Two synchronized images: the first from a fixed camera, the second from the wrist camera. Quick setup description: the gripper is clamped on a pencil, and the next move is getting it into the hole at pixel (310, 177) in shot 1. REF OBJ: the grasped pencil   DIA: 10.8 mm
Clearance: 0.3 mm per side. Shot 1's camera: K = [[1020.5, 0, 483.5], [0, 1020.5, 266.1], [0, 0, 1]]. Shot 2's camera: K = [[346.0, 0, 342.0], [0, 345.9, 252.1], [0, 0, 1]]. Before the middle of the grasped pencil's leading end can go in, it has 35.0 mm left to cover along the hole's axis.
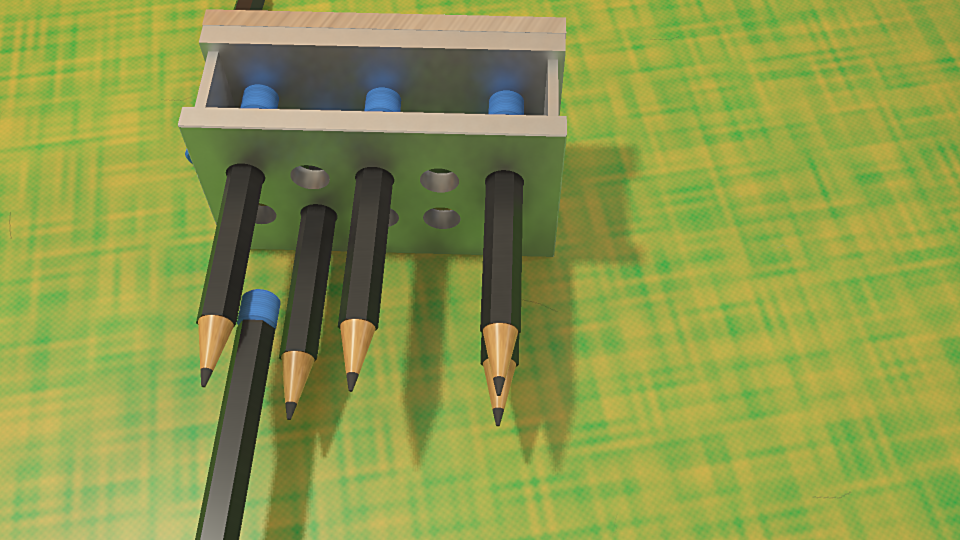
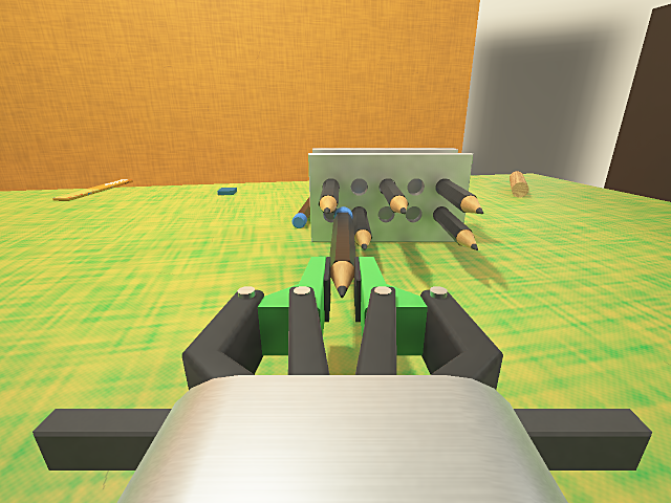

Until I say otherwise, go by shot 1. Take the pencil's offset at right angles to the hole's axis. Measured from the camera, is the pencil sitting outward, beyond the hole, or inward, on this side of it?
Outward

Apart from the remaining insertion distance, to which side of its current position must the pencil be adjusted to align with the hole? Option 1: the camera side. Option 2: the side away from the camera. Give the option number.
1

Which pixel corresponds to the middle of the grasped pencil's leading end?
(261, 297)

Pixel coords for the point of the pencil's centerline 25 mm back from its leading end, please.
(247, 376)

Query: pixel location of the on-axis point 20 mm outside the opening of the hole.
(301, 233)

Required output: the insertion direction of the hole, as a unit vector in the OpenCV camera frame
[0.03, -0.84, 0.54]

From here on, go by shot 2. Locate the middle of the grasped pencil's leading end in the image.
(343, 215)

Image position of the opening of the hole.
(359, 187)

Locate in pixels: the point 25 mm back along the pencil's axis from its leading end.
(343, 227)

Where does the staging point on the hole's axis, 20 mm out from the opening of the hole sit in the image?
(360, 193)

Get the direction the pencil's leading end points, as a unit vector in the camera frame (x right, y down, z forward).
[0.01, -0.36, 0.93]

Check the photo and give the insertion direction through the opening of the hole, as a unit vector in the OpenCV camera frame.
[0.00, -0.36, 0.93]

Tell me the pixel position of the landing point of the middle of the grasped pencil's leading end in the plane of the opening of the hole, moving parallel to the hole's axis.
(343, 202)

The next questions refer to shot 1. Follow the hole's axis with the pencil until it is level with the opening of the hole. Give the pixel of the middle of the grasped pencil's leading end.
(279, 197)
